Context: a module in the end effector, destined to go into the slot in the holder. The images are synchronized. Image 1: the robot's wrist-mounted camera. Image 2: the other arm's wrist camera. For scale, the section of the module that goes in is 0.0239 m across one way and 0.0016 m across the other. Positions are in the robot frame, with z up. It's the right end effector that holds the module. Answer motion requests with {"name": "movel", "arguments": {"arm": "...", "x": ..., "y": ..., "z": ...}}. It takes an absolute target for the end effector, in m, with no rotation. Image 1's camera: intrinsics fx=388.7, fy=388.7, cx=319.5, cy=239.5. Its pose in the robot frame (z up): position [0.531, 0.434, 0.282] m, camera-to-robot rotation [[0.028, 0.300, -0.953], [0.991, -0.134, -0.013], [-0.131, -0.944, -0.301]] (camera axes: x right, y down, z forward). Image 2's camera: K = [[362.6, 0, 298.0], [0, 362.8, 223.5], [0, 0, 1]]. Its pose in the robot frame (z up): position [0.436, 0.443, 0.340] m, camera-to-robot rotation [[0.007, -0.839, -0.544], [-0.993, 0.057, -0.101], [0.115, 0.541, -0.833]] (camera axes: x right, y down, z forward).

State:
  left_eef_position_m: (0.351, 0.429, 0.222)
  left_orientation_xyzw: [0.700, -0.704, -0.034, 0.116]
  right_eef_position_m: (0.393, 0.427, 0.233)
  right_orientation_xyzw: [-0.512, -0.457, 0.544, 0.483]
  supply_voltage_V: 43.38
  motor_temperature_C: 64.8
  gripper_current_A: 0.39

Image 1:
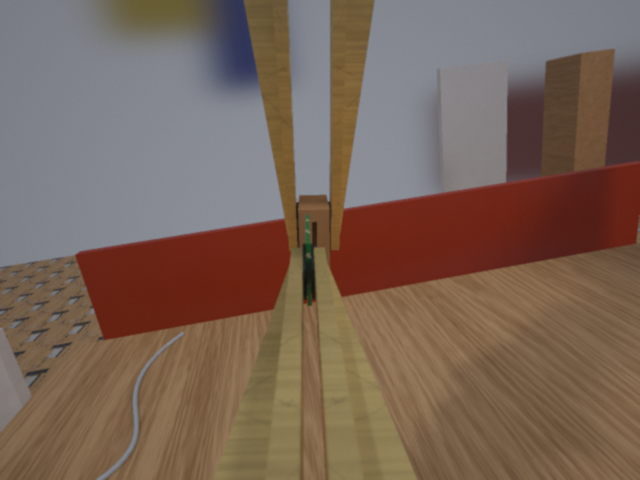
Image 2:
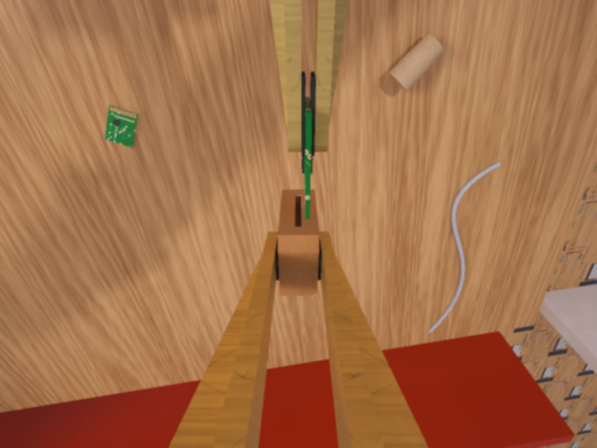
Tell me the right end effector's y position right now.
0.427
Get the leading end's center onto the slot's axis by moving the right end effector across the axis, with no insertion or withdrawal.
{"name": "movel", "arguments": {"arm": "right", "x": 0.393, "y": 0.429, "z": 0.227}}
